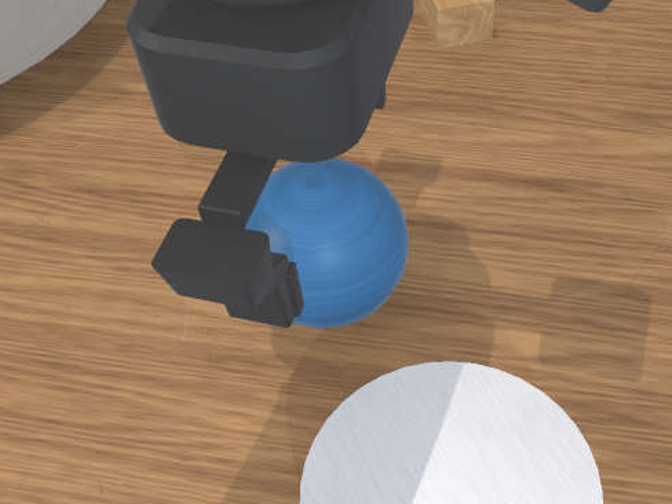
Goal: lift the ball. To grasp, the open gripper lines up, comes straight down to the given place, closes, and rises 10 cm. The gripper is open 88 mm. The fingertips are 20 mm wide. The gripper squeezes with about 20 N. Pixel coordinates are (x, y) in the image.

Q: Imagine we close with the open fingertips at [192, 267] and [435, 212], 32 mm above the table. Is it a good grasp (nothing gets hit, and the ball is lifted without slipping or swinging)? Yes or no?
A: Yes
